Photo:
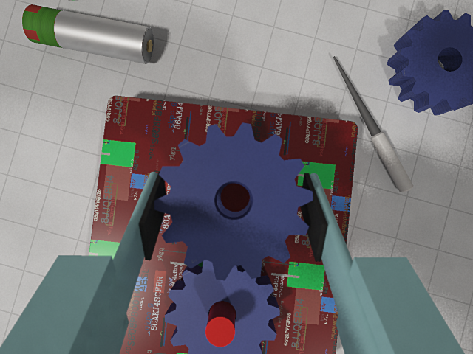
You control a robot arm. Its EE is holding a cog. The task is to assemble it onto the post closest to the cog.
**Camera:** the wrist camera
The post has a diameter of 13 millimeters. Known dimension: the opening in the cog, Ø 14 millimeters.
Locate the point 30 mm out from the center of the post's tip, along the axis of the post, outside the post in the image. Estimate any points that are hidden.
(234, 199)
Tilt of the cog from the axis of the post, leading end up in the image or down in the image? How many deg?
down, 2°
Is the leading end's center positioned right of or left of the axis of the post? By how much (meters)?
left, 0.0005 m
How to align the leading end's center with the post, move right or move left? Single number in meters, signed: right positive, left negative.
0.0005
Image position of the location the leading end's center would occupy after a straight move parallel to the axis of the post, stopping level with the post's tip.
(234, 199)
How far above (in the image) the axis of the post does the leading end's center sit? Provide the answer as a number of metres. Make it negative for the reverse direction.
-0.0008
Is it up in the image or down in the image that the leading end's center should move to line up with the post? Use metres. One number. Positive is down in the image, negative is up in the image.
-0.0008
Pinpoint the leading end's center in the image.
(233, 200)
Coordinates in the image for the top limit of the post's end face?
(235, 182)
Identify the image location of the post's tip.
(235, 197)
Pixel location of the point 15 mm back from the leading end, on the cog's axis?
(233, 200)
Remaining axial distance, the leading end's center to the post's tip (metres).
Hard to tell when looking along the axis: probably 0.0030 to 0.0190 m. A look from the side would settle it.
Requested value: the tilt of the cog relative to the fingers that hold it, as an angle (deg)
35°
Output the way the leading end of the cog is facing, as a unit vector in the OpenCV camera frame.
[-0.01, 0.06, 1.00]
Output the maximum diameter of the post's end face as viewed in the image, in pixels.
29 px
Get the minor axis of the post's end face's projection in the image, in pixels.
29 px
